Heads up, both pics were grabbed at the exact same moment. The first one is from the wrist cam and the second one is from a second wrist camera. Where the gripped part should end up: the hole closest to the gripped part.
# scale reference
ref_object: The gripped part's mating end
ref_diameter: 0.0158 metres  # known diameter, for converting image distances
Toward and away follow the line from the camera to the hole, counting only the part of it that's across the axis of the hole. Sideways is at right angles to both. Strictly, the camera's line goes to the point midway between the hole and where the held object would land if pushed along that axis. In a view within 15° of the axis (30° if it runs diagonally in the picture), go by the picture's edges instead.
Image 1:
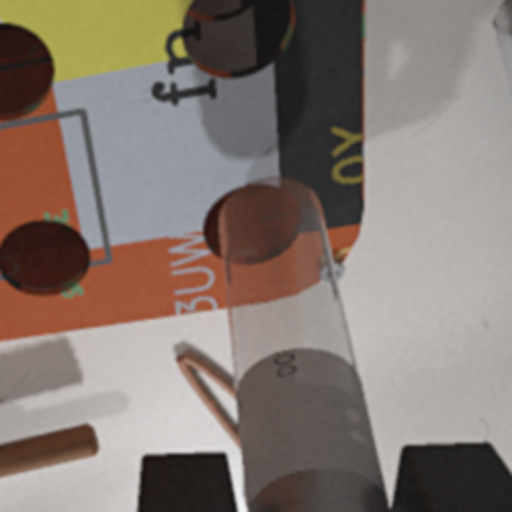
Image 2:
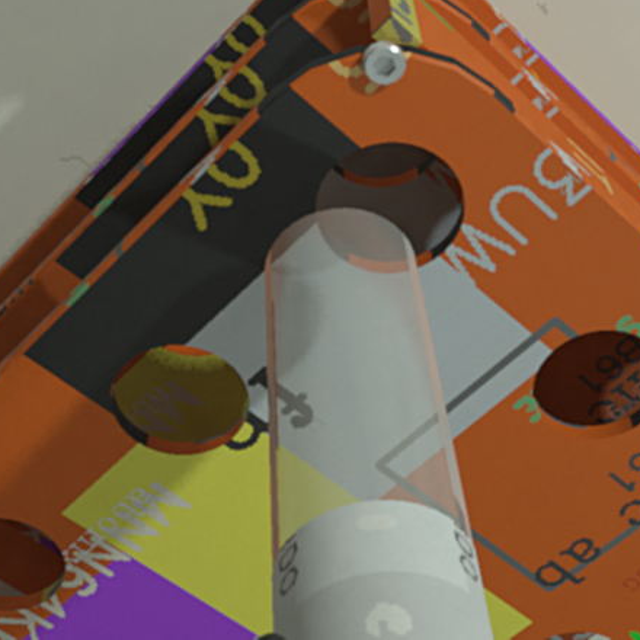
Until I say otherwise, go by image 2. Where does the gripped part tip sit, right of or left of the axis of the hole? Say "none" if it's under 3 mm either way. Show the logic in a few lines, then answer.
Leading end at (340, 267), hole at (390, 209)
Gap along the axis ≈ 7.0 mm
Pushed straight in, it lands at (338, 234)
Its miss has a component of 53.7 px left
Scale that way ≈ 9.13 px/mm
Offset = 53.7 / 9.13 = 5.9 mm
Answer: left

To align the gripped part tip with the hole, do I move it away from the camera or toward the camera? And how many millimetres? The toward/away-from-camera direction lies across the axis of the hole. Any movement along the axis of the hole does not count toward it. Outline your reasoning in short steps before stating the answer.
Image 2: leading end at (340, 267), hole at (390, 209)
Image 1: leading end at (269, 216), hole at (252, 225)
Let g be the gap along the axis, d the offset away from image 2's camera, and s the offset to the right in image 2
s ≈ -5.9 mm
In image 2 it looks 5.4 mm out along the axis: 0.48 g + 0.87 d + 0.04 s = 5.4
In image 1 it looks -0.6 mm out along the axis: 0.58 g - 0.63 d + 0.52 s = -0.6
Solving: g = 7.1 mm, d = 2.6 mm
Answer: 2.6 mm toward

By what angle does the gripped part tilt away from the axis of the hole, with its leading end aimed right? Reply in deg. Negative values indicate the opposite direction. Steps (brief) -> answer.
Leading end at (340, 267)
30 mm back along its center line: (362, 466)
If it were straight, that would be at (348, 452)
The difference has a component of 13.3 px right
At about 11.8 px/mm, that's 13.3 / 11.8 = 1.1 mm
Its tail end leans asin(1.1 / 30) = 2° that way, so its leading end points left
Answer: -2

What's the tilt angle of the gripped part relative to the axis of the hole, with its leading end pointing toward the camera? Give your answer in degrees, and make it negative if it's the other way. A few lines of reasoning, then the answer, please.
Leading end at (340, 267)
30 mm back along its center line: (362, 466)
If it were straight, that would be at (348, 452)
The difference has a component of 15.8 px away from the camera
At about 9.13 px/mm, that's 15.8 / 9.13 = 1.7 mm
Its tail end leans asin(1.7 / 30) = 3° that way, so its leading end points toward the camera
Answer: +3
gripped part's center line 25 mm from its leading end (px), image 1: (285, 314)
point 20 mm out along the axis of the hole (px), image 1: (271, 298)
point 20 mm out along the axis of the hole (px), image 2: (402, 310)
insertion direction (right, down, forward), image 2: [-0.05, -0.51, 0.86]
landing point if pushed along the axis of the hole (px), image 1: (262, 193)
